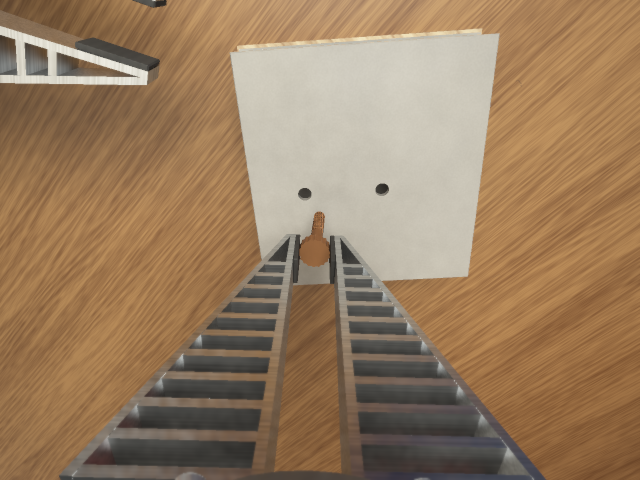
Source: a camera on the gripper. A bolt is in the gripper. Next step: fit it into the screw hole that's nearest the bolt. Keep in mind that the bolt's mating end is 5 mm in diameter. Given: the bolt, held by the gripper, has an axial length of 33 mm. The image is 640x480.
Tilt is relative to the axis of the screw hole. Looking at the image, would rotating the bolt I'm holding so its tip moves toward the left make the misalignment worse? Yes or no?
No
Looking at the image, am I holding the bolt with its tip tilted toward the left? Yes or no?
No
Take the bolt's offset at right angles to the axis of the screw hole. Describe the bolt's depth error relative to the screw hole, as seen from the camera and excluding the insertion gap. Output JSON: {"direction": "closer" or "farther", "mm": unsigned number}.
{"direction": "farther", "mm": 9.3}
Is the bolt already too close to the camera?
No
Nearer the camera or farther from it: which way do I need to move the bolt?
Nearer the camera.
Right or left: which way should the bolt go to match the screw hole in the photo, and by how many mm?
Left, 7.0 mm
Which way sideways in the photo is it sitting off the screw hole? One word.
right
